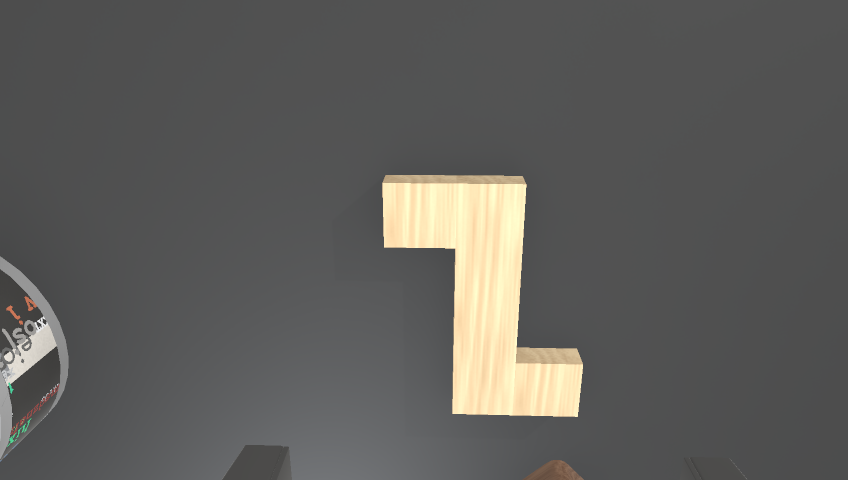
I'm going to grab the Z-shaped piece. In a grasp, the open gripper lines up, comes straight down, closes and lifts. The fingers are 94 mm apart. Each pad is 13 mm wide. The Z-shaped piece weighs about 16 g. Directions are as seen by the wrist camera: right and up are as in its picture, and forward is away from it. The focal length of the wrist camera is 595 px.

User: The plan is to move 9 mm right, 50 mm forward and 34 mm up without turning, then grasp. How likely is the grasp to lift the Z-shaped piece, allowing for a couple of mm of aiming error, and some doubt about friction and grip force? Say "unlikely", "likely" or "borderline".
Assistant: borderline
